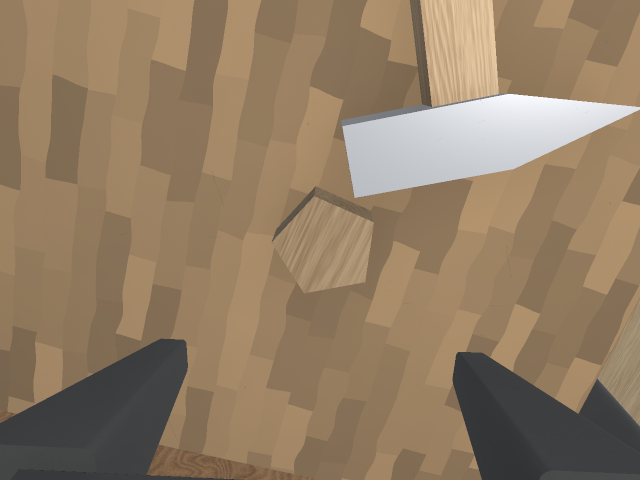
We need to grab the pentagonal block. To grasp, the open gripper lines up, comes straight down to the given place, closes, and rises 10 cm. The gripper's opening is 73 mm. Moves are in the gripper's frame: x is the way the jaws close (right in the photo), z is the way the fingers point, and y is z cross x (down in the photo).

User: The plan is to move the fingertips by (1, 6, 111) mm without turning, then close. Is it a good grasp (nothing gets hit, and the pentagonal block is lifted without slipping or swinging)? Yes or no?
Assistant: Yes

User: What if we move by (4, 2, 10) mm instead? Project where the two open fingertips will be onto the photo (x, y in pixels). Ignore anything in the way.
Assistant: (211, 341) and (459, 352)

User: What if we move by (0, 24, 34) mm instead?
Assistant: (218, 360) and (422, 369)
